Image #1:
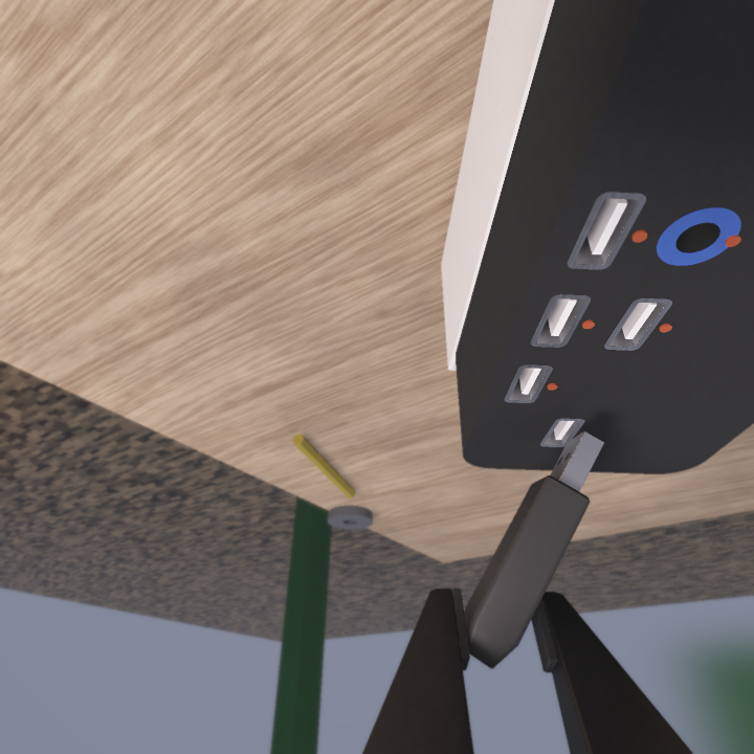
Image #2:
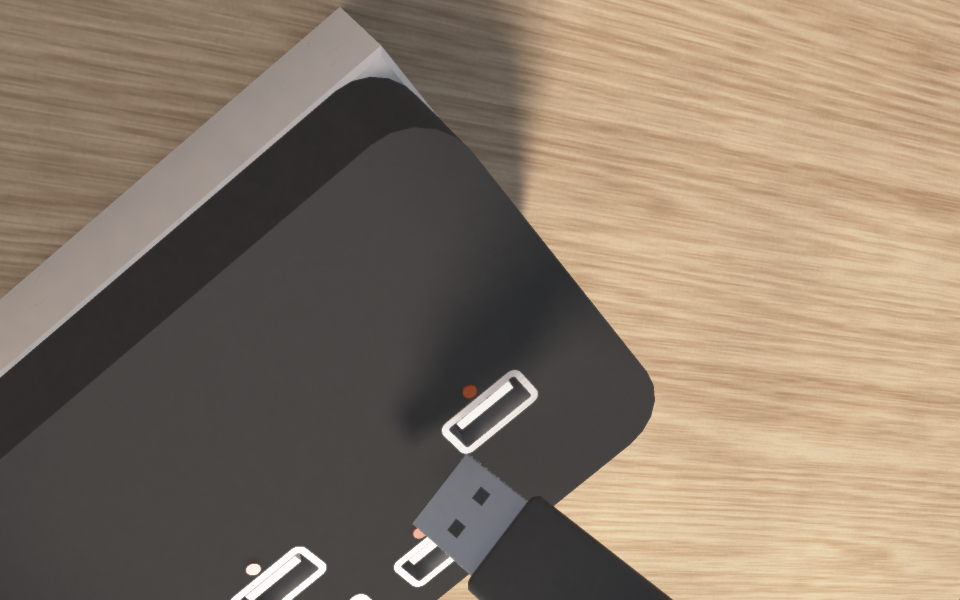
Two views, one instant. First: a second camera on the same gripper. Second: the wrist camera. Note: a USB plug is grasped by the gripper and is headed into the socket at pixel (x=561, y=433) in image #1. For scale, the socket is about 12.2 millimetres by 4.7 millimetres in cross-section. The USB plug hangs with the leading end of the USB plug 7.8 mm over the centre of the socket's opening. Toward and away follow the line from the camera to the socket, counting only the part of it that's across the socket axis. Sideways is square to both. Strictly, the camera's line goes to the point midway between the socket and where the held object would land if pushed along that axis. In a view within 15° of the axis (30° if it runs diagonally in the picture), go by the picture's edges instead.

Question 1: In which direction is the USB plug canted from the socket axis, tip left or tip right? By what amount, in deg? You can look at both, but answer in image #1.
Right, 35°

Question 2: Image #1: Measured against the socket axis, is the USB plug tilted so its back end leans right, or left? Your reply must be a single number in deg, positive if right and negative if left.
-35

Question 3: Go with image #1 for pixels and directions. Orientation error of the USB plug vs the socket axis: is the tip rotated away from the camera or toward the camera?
Toward

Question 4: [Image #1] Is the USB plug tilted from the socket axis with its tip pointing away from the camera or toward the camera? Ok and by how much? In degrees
Toward, 3°

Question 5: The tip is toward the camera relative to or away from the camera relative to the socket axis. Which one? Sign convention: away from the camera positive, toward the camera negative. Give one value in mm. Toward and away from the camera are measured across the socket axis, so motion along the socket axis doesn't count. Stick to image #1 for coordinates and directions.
-9.9

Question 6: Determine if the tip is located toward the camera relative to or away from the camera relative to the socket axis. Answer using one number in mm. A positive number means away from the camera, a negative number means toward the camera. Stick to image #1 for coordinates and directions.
-9.9
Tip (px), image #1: (585, 441)
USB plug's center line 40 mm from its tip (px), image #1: (496, 613)
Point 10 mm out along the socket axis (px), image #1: (569, 472)
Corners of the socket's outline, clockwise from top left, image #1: (560, 420), (580, 421), (563, 445), (544, 444)
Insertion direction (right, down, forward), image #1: [0.02, -0.83, 0.56]
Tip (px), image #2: (444, 490)
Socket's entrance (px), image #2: (490, 412)
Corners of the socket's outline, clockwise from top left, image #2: (447, 429), (513, 375), (531, 395), (467, 448)
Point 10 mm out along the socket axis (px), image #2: (511, 450)
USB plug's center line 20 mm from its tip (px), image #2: (555, 583)
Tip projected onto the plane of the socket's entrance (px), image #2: (431, 459)
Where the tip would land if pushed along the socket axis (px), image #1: (578, 410)
